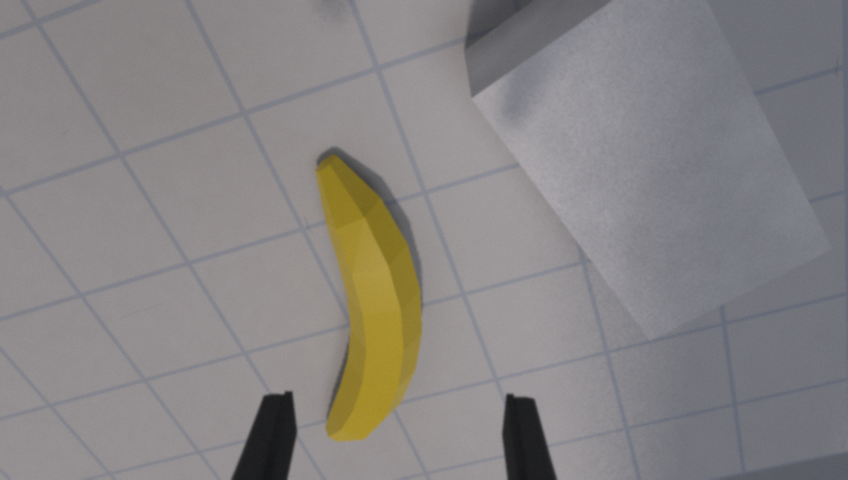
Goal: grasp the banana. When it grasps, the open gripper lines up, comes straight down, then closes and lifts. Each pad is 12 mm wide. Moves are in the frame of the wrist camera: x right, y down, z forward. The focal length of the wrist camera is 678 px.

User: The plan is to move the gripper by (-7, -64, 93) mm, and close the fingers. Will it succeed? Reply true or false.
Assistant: false

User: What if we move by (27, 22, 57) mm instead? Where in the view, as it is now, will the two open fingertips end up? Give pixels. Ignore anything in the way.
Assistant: (427, 436) and (574, 438)

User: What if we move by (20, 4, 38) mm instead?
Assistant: (400, 390) and (563, 392)

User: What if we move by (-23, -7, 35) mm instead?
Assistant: (229, 350) and (395, 352)

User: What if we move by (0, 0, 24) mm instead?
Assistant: (314, 385) and (491, 388)
